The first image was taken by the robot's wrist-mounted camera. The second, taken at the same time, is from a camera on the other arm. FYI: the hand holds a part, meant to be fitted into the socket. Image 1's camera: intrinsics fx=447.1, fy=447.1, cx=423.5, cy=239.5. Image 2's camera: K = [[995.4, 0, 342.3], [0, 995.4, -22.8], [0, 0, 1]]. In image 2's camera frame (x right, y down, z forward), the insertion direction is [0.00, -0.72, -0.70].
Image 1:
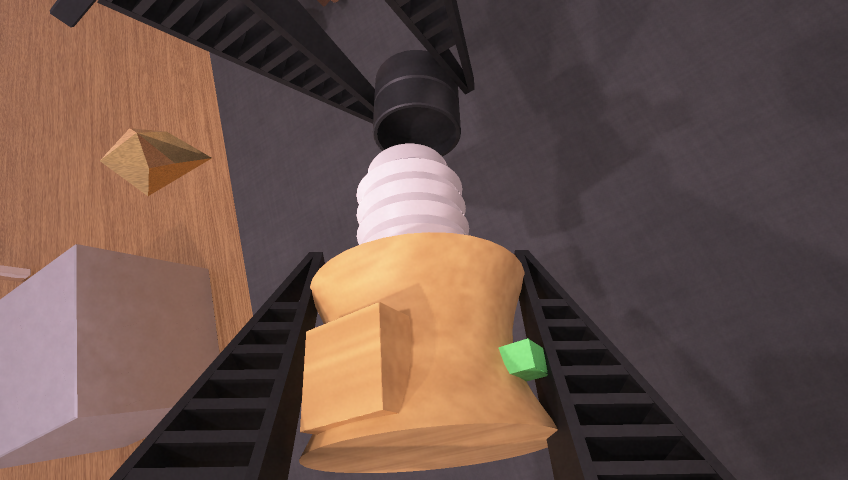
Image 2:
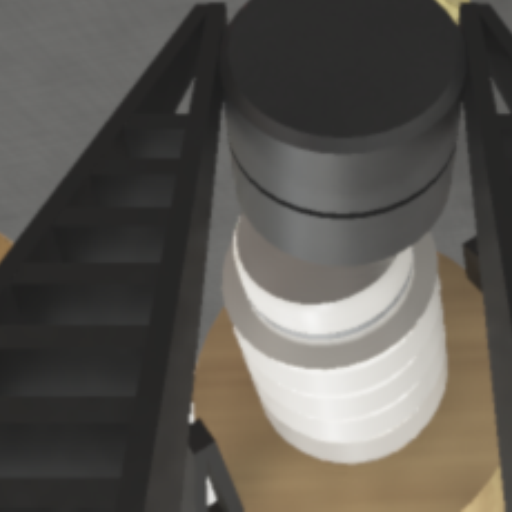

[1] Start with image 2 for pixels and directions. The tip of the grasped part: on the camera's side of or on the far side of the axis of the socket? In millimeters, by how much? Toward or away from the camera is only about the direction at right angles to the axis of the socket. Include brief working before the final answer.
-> Image 2: tip at (319, 227), socket at (342, 169)
Image 1: tip at (407, 171), socket at (416, 135)
Let g be the gap along the axis, d the offset away from image 2's camera, and s the offset to the right in image 2
s ≈ -3.2 mm
In image 2 it looks 7.9 mm out along the axis: 0.57 g - 0.82 d - 0.02 s = 7.9
In image 1 it looks 10.7 mm out along the axis: 0.76 g + 0.54 d - 0.36 s = 10.7
Solving: g = 13.0 mm, d = -0.6 mm
Final answer: camera's side, 0.6 mm

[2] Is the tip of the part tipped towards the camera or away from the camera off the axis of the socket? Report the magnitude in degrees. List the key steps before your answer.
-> Tip at (319, 227)
50 mm back along its center line: (359, 397)
If it were straight, that would be at (324, 384)
The difference has a component of 14.0 px towards the camera
At about 5.77 px/mm, that's 14.0 / 5.77 = 2.4 mm
Its back end leans asin(2.4 / 50) = 3° that way, so its tip points away from the camera
Final answer: away, 3 deg

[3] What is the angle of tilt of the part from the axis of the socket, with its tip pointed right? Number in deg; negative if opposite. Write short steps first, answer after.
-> Tip at (319, 227)
50 mm back along its center line: (359, 397)
If it were straight, that would be at (324, 384)
The difference has a component of 34.6 px right
At about 5.81 px/mm, that's 34.6 / 5.81 = 6.0 mm
Its back end leans asin(6.0 / 50) = 7° that way, so its tip points left
Final answer: -7
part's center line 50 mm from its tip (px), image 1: (421, 321)
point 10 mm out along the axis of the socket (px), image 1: (417, 161)
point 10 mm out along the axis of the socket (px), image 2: (342, 212)
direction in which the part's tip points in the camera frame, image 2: [-0.12, -0.74, -0.66]
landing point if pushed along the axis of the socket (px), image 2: (318, 173)
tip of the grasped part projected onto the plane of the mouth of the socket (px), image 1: (407, 138)
